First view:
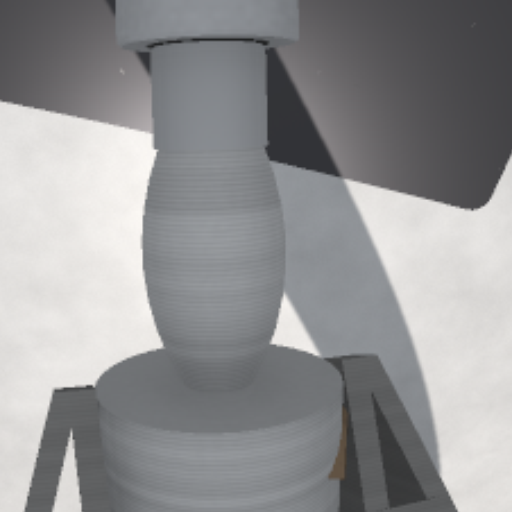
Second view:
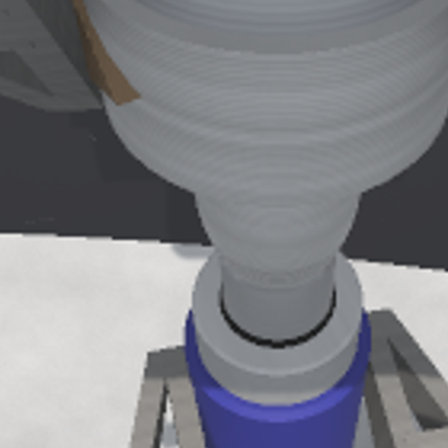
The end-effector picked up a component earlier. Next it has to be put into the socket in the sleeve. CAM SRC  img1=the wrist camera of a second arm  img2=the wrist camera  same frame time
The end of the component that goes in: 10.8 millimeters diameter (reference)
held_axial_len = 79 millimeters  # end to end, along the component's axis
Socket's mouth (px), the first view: x=208, y=44
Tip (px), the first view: x=207, y=46
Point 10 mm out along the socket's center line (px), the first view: x=211, y=150
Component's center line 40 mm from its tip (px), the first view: x=220, y=443
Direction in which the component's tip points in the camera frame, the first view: [-0.03, -0.98, -0.18]
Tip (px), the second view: x=277, y=294
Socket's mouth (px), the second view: x=277, y=296
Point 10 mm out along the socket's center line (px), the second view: x=277, y=242
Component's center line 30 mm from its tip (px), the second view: x=277, y=94
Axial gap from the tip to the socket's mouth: 0.2 mm
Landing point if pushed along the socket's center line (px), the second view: x=277, y=295
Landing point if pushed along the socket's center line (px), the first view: x=207, y=44
